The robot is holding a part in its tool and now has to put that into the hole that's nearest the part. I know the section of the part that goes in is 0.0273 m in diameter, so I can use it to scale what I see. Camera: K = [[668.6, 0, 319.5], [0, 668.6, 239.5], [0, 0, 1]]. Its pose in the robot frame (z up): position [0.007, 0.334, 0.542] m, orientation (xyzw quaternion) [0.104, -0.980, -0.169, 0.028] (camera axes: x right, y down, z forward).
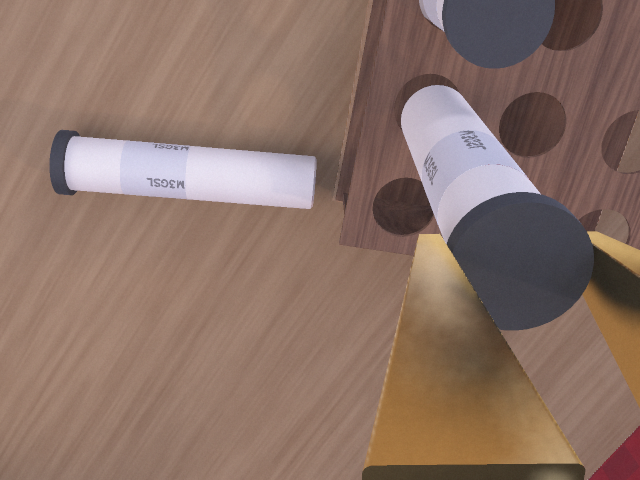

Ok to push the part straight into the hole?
Yes. It's lined up and straight, so push it straight in.

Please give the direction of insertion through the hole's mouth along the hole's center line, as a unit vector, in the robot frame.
[0.00, -0.08, -1.00]

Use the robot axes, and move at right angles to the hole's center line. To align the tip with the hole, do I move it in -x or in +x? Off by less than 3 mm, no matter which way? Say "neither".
neither

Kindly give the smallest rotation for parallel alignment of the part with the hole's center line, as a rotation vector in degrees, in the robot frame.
[1, 0, 0]

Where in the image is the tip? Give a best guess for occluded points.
[434, 118]

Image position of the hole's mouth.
[428, 108]

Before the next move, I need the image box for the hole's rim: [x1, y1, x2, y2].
[394, 73, 461, 140]

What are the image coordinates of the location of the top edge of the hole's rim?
[430, 73]

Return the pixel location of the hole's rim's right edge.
[461, 108]

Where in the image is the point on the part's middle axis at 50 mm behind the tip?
[457, 158]

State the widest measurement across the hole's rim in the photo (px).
70 px

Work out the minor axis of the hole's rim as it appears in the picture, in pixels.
65 px

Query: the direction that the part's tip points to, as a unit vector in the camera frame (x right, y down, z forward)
[0.00, -0.43, 0.90]

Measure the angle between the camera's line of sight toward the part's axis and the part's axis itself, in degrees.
18 degrees

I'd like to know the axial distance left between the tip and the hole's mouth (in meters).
0.0186 m

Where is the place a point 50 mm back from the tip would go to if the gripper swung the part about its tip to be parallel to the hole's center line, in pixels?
[459, 156]

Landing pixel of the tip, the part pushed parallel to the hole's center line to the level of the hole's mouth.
[427, 107]

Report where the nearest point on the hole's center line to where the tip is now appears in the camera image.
[435, 119]
